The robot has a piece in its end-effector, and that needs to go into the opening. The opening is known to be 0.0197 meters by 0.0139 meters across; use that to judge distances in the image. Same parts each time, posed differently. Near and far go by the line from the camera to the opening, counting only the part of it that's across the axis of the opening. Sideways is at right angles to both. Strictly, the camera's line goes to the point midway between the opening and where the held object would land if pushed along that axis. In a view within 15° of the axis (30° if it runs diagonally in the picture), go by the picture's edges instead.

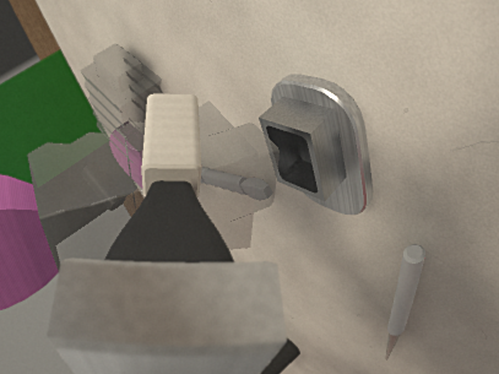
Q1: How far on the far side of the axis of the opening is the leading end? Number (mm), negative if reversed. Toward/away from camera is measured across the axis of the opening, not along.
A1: -3.8

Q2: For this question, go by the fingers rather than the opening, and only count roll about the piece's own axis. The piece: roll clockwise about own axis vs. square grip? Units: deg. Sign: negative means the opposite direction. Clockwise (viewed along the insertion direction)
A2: -11

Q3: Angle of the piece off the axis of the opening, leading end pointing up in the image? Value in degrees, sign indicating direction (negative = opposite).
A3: -20
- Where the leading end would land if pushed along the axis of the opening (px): [286, 142]

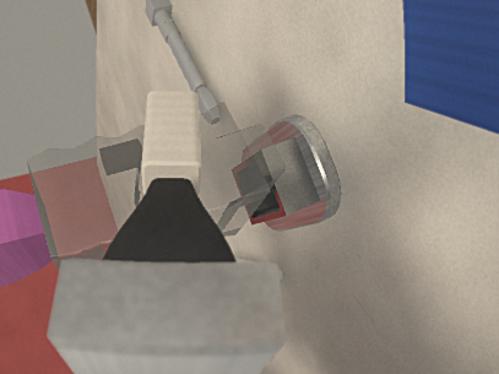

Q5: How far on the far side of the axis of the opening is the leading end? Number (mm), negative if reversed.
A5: -10.4

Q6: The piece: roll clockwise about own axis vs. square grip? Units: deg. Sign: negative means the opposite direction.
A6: 15

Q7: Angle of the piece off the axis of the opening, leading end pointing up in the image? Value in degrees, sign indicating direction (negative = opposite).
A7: 0
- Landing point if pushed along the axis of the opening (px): [264, 161]

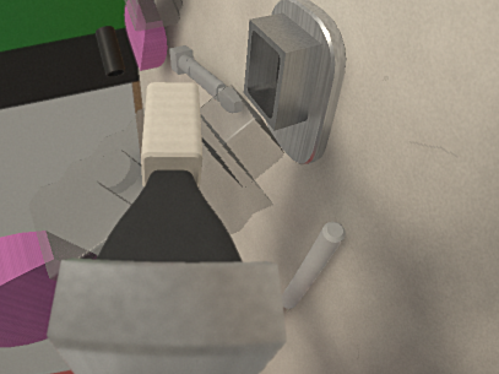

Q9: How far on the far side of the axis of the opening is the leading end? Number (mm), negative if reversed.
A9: -10.9

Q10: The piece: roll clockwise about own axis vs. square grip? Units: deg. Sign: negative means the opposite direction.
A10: -2

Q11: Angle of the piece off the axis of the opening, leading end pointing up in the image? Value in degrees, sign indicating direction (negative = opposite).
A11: 25
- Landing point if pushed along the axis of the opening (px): [293, 109]

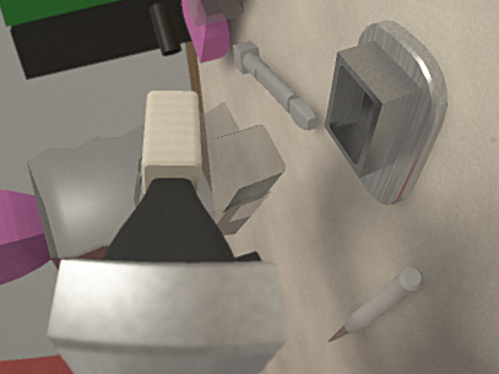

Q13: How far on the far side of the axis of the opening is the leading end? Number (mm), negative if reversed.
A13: 17.6

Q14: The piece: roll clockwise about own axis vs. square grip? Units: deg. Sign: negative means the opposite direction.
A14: 16

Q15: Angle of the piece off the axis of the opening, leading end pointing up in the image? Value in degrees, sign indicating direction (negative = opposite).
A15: 3
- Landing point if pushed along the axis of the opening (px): [323, 142]

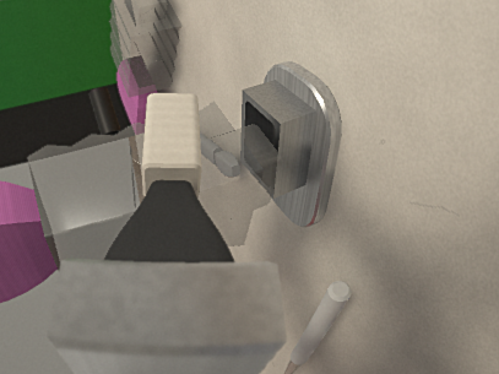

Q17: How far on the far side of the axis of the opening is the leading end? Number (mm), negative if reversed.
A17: -1.6

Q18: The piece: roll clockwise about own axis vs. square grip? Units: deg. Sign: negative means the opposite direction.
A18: 0

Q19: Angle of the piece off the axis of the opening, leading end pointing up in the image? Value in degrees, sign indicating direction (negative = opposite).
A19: 0
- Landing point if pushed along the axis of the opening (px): [267, 163]

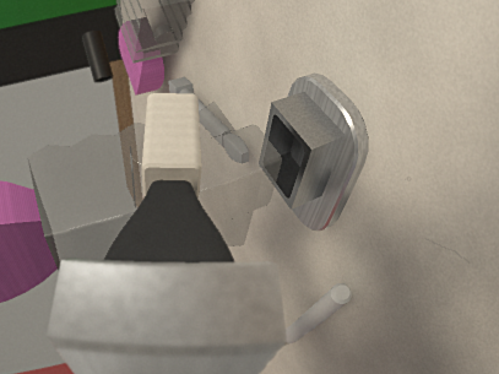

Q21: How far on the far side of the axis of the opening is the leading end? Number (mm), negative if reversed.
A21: 0.0

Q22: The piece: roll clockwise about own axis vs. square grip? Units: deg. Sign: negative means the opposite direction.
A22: 0

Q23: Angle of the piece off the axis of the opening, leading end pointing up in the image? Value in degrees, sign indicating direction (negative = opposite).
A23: 0
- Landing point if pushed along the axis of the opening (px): [282, 157]

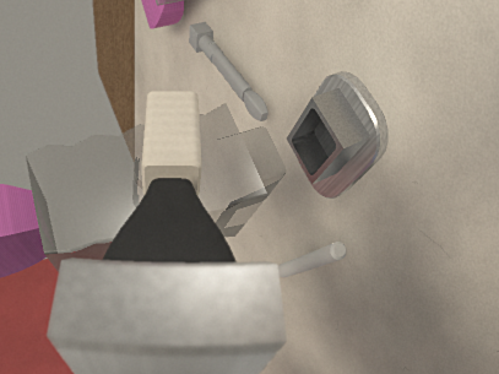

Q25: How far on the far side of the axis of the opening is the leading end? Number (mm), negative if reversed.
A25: -13.7

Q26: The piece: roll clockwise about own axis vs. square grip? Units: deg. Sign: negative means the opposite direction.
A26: 16

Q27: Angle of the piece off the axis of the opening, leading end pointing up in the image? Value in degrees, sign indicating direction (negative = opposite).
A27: -2
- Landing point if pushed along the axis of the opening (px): [338, 135]

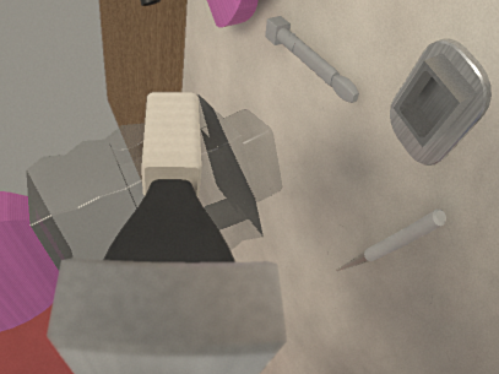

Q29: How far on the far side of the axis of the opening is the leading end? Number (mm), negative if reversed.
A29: -4.0

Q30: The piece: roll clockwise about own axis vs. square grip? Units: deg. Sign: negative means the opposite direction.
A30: -17

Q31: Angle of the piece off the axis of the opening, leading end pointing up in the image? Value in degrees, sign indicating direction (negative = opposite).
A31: 6
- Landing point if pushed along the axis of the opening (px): [425, 83]
